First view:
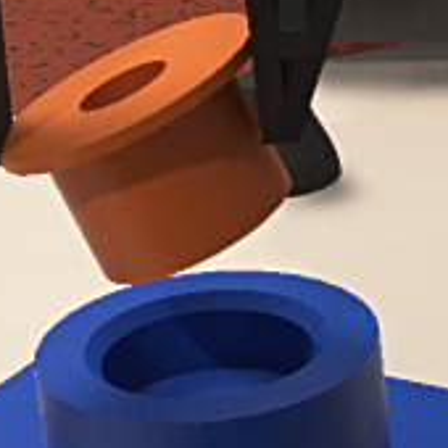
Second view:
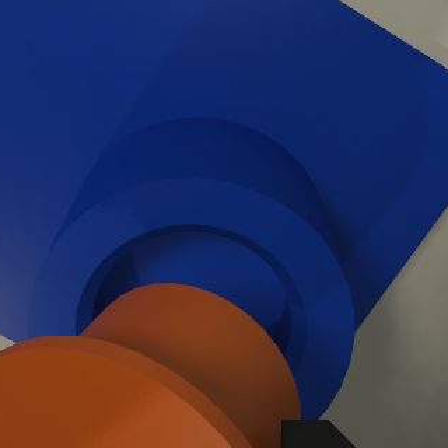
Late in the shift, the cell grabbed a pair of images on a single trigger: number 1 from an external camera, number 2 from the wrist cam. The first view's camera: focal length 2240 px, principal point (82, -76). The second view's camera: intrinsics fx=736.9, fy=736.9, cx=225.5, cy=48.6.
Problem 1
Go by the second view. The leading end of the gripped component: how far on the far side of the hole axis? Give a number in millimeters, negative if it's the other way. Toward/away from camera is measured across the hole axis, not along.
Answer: -2
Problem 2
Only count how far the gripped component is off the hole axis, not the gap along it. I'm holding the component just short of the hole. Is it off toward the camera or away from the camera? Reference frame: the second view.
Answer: It's off toward the camera.
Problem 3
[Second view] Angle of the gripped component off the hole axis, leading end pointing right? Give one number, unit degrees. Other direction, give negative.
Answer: 20.3
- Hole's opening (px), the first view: (205, 341)
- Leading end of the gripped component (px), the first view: (196, 225)
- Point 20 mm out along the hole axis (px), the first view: (188, 197)
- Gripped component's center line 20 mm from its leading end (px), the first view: (126, 93)
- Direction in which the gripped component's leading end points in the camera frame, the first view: [0.46, 0.87, 0.18]
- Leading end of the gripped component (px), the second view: (188, 391)
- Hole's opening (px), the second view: (191, 332)
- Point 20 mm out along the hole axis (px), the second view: (182, 436)
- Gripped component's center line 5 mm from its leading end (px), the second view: (170, 418)
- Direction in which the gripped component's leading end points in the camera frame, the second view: [0.35, -0.19, 0.92]
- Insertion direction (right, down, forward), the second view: [0.00, -0.20, 0.98]
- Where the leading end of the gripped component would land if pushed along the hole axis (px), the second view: (193, 318)
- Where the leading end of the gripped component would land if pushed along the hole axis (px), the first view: (208, 333)
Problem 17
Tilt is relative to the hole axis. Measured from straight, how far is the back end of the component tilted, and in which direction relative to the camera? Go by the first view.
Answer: 2.1°, away from the camera
